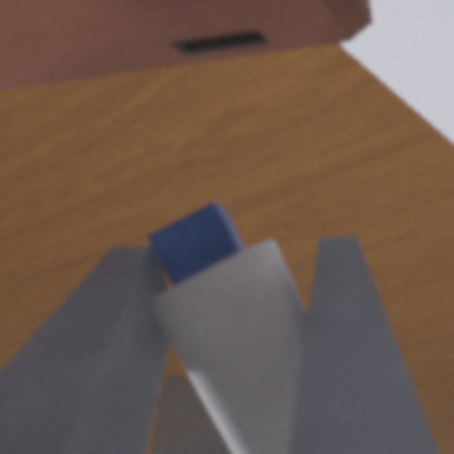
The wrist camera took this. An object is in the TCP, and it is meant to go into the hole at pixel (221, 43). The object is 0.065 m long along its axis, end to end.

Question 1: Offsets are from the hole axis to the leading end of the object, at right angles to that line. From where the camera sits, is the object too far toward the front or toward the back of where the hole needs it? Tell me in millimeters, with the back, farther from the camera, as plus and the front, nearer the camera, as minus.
+8 mm

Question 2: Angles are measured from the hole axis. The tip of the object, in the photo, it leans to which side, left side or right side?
left

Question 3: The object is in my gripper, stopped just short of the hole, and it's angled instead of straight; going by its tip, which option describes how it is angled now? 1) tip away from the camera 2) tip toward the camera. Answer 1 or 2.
1

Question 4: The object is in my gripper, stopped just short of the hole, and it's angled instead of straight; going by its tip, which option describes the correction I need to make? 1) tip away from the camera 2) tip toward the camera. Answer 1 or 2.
2

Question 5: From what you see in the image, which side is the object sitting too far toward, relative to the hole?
The left

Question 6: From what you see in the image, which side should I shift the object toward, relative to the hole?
The right
